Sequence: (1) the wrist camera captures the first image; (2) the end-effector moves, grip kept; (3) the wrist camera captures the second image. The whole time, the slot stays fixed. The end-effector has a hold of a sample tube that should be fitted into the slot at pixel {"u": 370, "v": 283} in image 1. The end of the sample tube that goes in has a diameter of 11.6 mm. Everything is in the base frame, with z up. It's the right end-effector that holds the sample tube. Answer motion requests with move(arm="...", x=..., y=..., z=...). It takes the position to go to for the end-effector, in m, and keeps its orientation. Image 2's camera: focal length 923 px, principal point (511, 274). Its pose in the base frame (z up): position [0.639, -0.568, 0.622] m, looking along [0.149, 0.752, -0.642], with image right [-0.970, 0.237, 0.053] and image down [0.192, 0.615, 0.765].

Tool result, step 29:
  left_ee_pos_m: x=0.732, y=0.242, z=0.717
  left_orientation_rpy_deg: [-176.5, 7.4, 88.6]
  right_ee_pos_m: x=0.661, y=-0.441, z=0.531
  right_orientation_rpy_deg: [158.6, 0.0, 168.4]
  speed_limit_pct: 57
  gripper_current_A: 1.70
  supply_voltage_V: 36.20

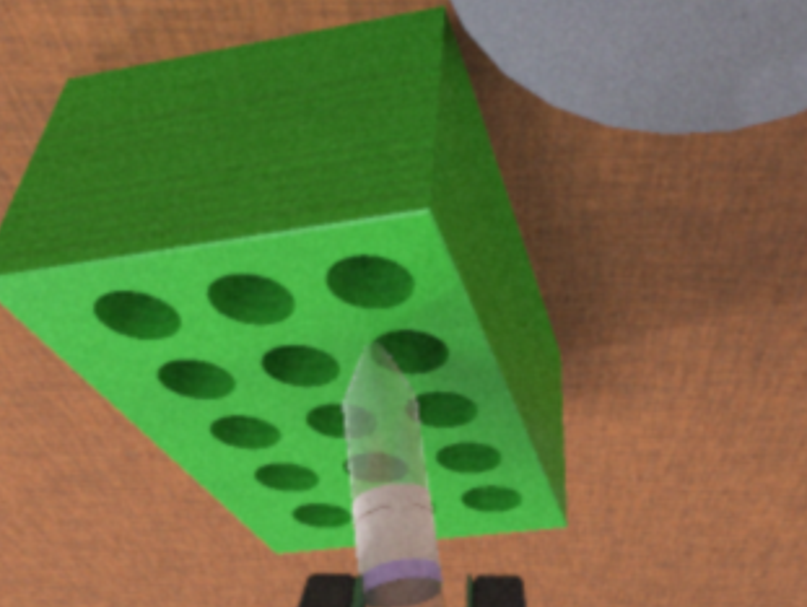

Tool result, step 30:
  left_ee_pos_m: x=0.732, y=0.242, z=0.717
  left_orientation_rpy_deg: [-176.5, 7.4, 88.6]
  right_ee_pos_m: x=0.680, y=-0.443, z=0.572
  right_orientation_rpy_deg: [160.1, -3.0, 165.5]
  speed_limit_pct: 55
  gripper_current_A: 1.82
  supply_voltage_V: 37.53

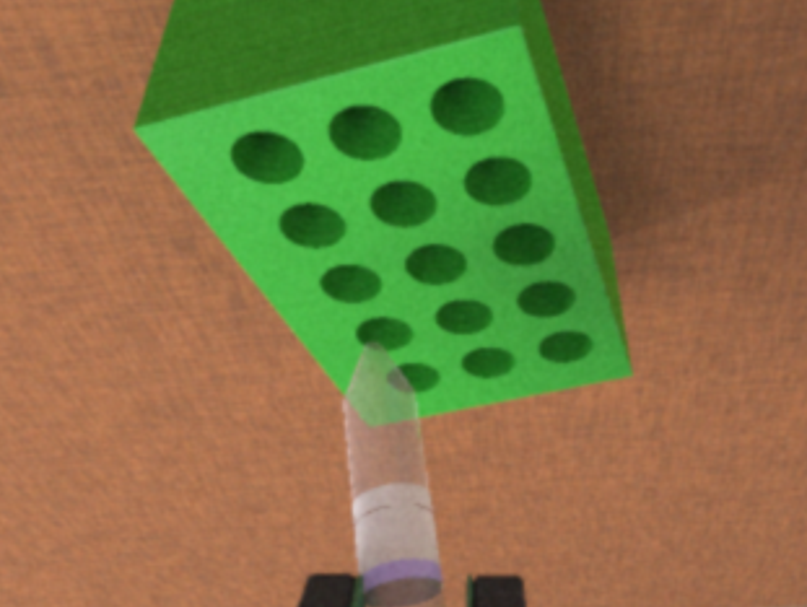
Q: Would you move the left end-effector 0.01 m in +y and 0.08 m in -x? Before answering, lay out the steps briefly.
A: Now at x=0.732, y=0.242, z=0.717
Move by x=-0.080, y=0.010, z=0.000
x: 0.732 - 0.080 = 0.652
y: 0.242 + 0.010 = 0.252
z: 0.717 + 0.000 = 0.717
=> move(arm="left", x=0.652, y=0.252, z=0.717)
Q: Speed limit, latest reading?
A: 55%
